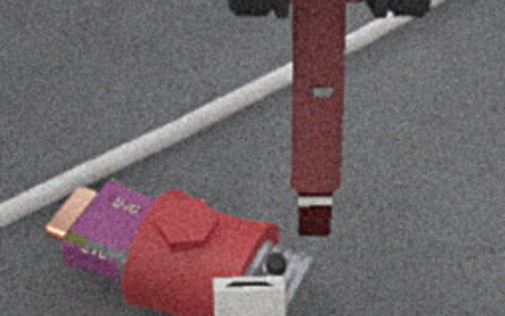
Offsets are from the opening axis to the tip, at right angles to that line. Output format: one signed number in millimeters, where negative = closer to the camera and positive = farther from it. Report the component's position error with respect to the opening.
7.6
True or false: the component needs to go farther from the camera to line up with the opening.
False
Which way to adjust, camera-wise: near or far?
Near.
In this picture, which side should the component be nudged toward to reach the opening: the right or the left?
It should be nudged toward the left.
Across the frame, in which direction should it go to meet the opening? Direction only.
left
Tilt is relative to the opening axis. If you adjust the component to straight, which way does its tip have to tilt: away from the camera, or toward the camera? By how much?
Toward the camera, 4.3 degrees
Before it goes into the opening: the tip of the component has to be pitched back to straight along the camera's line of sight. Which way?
Toward the lens
